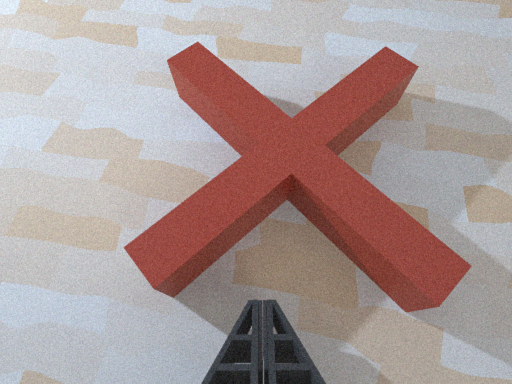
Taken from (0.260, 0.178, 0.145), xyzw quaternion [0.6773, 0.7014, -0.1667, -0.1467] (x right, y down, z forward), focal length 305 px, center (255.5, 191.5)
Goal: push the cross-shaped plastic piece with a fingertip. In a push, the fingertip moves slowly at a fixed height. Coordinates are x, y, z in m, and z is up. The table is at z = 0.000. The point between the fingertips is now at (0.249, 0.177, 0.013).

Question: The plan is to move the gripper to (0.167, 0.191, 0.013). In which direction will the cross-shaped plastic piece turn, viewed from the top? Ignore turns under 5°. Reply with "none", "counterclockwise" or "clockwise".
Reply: none

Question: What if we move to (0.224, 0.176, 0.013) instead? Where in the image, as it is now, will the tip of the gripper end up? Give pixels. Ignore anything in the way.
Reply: (260, 248)

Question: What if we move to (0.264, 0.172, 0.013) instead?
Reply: (247, 349)

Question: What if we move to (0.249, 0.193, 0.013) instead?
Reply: (301, 311)
